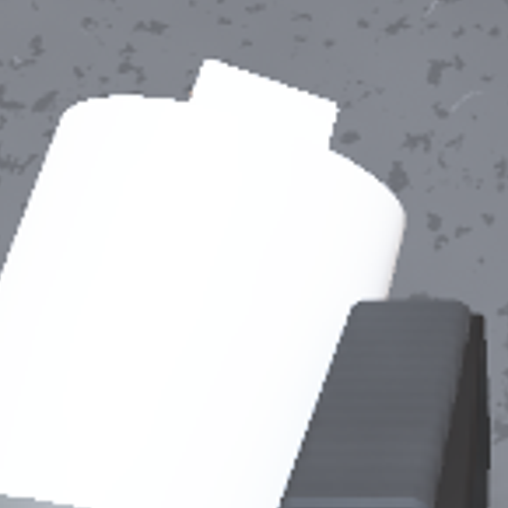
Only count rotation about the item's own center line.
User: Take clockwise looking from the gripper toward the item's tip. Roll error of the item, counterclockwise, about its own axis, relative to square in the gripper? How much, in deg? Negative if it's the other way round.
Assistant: -25.6
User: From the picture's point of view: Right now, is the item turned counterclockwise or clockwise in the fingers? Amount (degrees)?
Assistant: 25.6 deg clockwise
